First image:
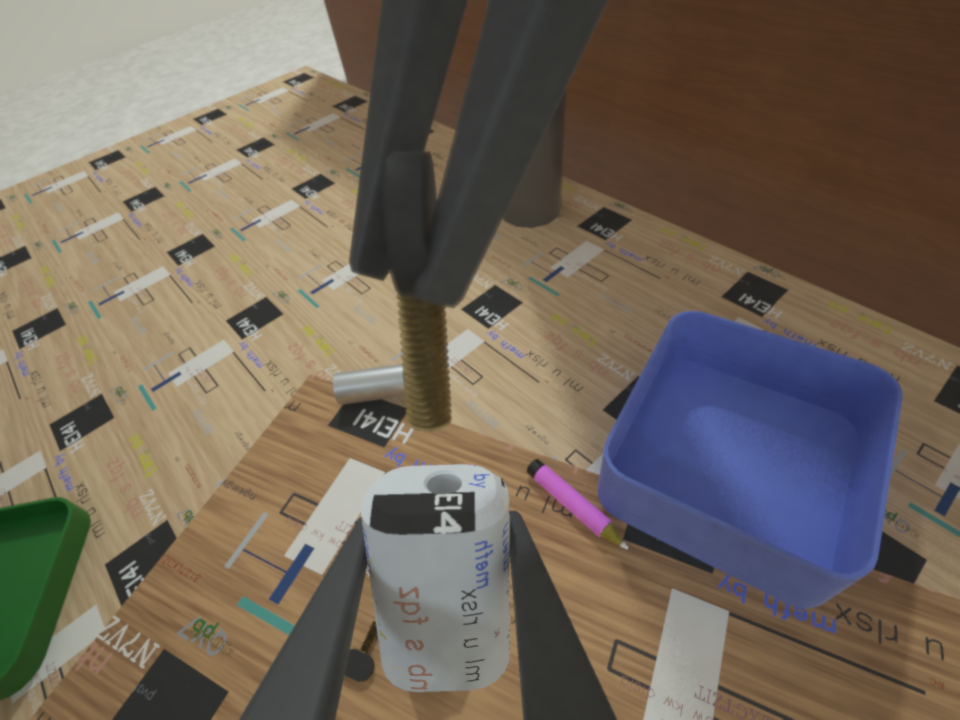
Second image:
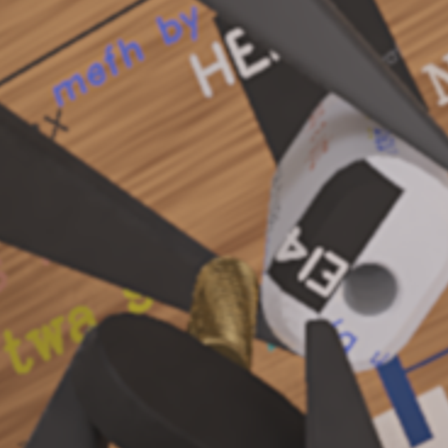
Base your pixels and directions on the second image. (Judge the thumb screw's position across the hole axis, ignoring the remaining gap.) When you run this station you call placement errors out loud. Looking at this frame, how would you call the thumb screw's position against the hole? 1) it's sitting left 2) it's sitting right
1

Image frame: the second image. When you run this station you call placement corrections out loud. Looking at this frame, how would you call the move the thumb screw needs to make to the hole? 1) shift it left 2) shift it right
2

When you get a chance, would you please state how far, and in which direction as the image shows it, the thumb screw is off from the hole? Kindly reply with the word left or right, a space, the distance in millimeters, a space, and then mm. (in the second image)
left 14.7 mm

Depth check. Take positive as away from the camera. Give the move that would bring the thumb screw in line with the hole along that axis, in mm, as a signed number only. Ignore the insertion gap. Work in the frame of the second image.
+9.6

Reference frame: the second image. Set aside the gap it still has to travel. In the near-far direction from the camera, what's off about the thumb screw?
It's too near the camera.
